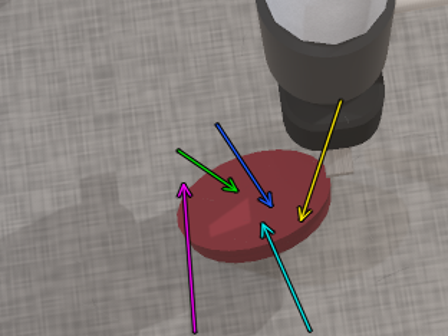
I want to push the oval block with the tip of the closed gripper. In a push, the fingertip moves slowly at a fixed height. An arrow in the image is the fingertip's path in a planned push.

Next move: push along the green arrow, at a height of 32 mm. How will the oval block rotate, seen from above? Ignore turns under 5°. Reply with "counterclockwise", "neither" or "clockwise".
neither
